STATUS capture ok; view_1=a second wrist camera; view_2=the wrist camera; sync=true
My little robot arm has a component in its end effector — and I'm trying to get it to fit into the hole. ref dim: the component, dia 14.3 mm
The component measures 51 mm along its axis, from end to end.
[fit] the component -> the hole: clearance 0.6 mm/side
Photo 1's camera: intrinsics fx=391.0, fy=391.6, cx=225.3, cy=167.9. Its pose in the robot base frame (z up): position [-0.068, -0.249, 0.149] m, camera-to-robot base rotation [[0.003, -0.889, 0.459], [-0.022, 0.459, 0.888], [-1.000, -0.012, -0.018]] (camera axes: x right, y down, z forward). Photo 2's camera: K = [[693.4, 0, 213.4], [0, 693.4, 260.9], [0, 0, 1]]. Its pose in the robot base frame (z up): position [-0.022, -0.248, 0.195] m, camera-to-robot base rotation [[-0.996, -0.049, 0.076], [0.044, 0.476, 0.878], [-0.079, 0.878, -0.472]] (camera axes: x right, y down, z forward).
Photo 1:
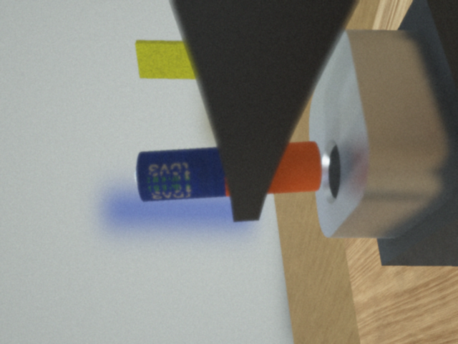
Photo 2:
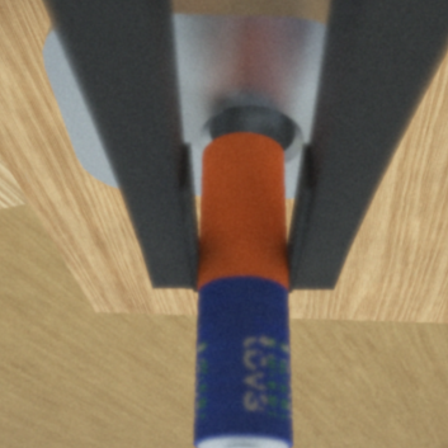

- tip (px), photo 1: x=316, y=166
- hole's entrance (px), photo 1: x=330, y=171
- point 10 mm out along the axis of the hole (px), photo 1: x=295, y=171
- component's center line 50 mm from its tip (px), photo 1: x=141, y=176
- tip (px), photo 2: x=243, y=155
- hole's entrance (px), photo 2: x=251, y=140
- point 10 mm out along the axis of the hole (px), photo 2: x=248, y=186
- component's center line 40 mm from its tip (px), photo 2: x=243, y=379
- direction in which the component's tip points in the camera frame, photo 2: [0.02, -0.90, 0.44]
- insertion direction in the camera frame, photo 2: [0.08, -0.88, 0.47]
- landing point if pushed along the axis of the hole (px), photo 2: x=244, y=136
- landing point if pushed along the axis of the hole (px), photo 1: x=330, y=166
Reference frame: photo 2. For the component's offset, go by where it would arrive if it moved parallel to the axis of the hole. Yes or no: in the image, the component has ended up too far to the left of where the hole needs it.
Yes
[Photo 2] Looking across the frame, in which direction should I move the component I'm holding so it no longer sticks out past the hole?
To the right.
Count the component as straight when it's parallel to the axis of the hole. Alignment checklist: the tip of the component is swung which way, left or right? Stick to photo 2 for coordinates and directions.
left
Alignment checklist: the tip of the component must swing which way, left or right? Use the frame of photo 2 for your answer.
right
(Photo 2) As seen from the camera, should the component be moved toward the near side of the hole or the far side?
far
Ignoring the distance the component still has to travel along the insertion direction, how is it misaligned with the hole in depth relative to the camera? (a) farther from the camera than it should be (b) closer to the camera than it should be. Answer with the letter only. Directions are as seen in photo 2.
b
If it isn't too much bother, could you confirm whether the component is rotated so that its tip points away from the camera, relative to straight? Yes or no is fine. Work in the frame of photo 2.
No
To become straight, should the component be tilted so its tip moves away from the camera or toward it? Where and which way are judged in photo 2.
It should be tilted so its tip moves away from the camera.
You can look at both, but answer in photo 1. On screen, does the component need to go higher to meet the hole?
No
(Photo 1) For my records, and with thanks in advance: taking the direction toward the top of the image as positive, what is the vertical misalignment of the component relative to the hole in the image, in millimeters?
+1.6 mm
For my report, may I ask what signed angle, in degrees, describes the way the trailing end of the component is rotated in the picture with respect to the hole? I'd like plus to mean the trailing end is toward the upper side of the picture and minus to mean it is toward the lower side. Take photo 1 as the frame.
-4°
